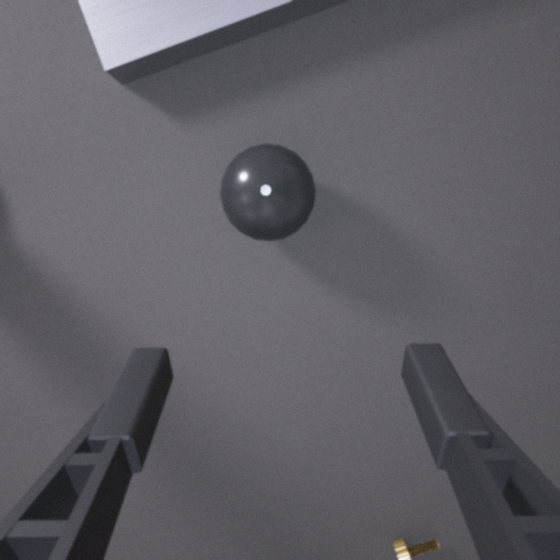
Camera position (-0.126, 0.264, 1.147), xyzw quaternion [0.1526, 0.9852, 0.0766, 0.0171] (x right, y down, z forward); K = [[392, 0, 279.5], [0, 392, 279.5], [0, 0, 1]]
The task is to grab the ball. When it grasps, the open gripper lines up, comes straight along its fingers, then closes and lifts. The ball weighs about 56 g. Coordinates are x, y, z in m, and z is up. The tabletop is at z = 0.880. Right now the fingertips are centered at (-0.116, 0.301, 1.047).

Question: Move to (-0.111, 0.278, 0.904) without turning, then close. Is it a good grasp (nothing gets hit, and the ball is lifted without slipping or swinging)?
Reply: No

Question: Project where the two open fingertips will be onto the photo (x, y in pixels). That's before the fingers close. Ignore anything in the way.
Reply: (217, 247) and (317, 245)

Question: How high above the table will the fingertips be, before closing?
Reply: 0.024 m

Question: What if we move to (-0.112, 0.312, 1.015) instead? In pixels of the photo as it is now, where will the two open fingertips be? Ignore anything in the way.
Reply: (197, 363) and (373, 361)

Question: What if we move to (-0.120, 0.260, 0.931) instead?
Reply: (214, 214) and (327, 212)

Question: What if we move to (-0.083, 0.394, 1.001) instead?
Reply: (204, 546) and (351, 545)

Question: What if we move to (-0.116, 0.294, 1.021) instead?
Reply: (186, 315) and (373, 312)

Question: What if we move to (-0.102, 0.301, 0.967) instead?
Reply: (192, 309) and (323, 307)

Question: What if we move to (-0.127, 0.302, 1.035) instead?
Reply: (221, 341) and (430, 338)

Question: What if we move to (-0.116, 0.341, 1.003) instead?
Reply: (238, 415) and (395, 413)
